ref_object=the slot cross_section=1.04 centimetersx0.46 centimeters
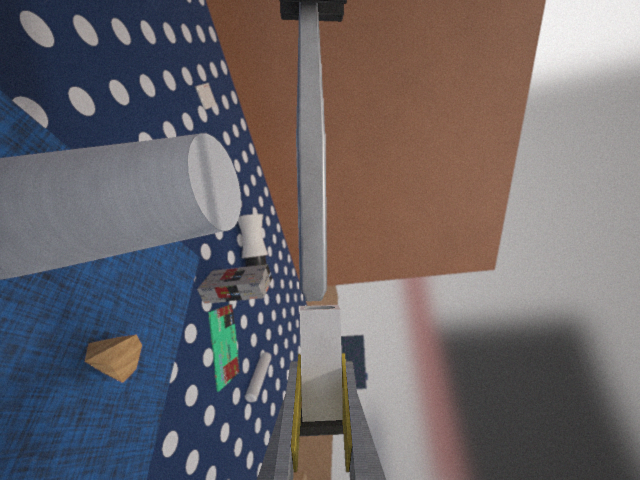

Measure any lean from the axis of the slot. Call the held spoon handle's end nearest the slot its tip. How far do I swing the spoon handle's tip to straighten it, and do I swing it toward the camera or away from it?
7°, toward the camera
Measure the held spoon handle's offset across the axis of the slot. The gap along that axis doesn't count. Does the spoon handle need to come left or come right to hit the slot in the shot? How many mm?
Right, 1.9 mm
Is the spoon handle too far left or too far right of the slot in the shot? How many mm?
Left, 1.9 mm
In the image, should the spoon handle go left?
No
